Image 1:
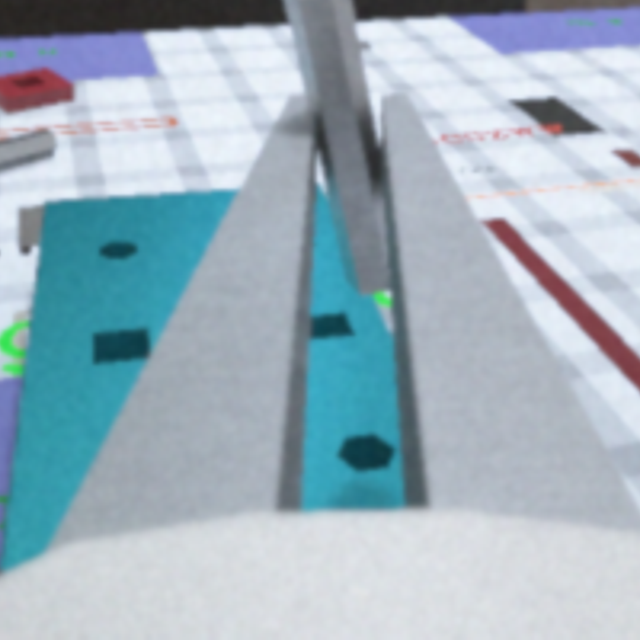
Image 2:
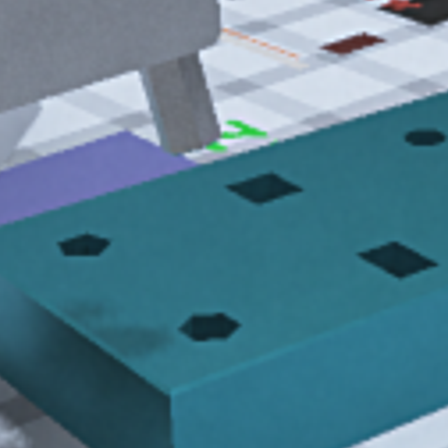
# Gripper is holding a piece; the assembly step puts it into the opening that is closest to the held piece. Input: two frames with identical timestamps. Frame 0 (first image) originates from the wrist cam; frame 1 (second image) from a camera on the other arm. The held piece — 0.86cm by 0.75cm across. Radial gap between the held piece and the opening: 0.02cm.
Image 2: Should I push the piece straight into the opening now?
No. Swing the piece's top 13.0 deg right and 8.9 deg to the near side, pivoting on its tip. Roll it 12.6 deg counterclockwise, as seen from its top. Move the piece 0.8 mm right and 0.5 mm to the far side. Then guide it straight in.
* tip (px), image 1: [375, 277]
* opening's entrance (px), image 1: [366, 452]
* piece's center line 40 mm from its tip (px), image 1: [323, 27]
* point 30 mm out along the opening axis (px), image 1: [374, 261]
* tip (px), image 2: [193, 145]
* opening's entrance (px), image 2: [209, 327]
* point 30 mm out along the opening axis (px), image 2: [198, 130]
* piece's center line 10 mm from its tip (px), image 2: [172, 75]
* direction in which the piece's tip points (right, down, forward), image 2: [0.26, 0.92, 0.29]
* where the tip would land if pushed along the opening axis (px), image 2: [203, 329]
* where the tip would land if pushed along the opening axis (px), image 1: [367, 456]
